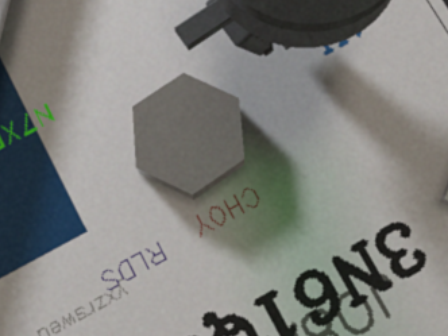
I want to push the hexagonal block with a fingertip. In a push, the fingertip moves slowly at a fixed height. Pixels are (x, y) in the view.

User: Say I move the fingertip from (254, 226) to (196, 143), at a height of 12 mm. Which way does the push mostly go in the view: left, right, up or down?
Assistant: up

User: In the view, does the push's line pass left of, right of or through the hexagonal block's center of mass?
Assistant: Through it

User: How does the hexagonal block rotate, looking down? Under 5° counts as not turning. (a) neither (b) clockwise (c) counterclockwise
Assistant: a
